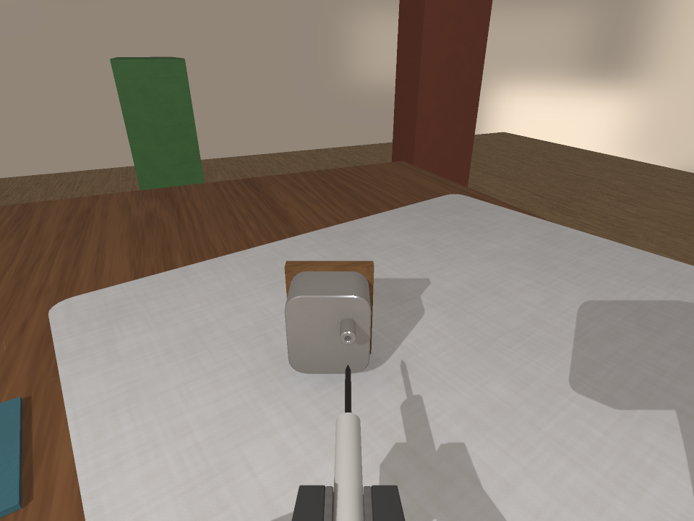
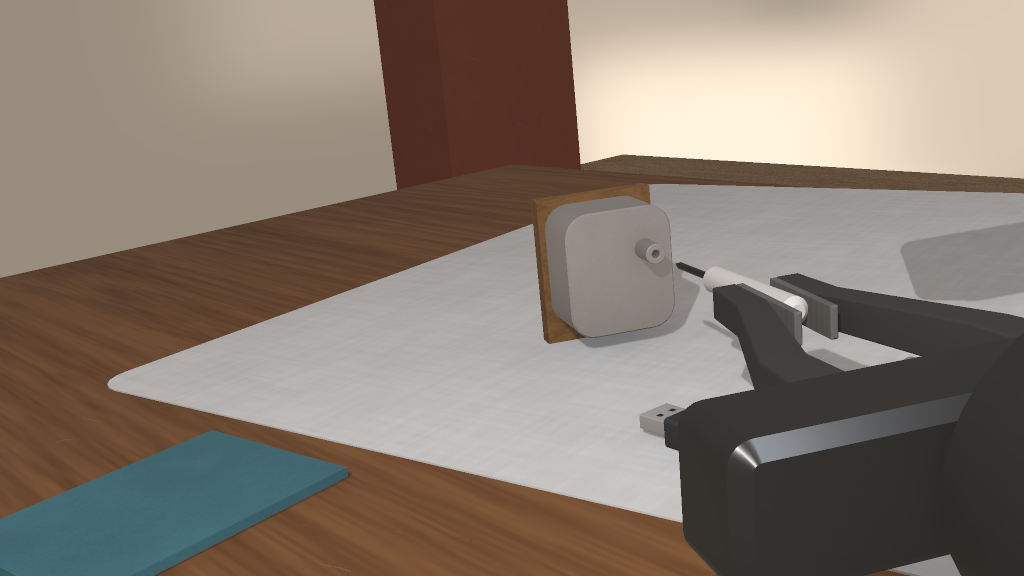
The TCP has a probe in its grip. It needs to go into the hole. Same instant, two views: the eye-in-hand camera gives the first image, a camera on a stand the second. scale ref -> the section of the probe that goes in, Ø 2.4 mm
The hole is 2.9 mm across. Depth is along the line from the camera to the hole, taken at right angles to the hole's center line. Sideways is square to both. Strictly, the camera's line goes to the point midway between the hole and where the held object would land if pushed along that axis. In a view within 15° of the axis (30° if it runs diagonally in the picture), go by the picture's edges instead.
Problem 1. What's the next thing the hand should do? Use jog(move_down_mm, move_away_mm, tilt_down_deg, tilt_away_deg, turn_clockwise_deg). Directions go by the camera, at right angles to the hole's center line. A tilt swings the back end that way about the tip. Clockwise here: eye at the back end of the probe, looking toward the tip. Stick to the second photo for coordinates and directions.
jog(-0.1, 0.0, 2, 1, 0)
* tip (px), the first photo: [348, 364]
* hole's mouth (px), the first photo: [347, 339]
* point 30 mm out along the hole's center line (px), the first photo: [348, 386]
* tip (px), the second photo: [676, 263]
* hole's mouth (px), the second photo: [656, 254]
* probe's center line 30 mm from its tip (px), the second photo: [714, 279]
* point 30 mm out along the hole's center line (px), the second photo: [691, 271]
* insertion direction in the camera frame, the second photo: [-0.27, -0.22, 0.94]
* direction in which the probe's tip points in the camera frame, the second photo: [-0.27, -0.19, 0.95]
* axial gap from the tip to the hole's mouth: 17.3 mm
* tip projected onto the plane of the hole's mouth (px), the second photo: [656, 254]
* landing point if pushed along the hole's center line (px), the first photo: [347, 339]
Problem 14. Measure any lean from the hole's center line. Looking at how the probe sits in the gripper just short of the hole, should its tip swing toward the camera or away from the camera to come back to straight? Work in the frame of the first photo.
Its tip should swing 2.1° toward the camera.
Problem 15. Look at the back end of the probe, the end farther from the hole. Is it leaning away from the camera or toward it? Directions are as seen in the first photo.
Toward it
